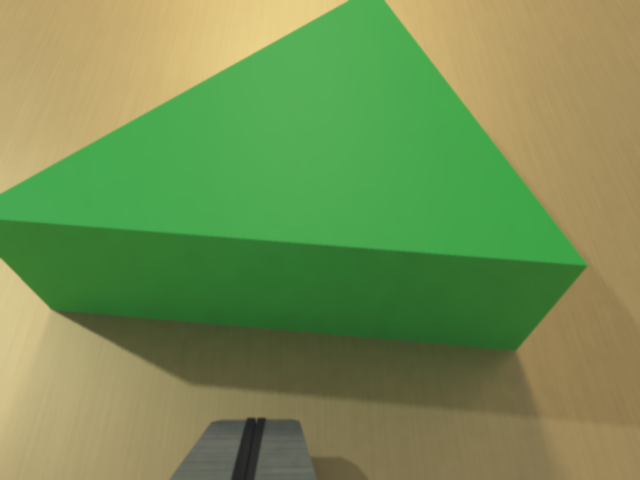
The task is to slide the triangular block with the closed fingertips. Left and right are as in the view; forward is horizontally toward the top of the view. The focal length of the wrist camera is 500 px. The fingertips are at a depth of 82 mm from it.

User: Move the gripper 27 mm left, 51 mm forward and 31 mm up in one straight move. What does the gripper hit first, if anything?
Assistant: The triangular block

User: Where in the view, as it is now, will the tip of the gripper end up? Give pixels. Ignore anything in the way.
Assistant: (100, 75)

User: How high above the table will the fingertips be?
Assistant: 37 mm
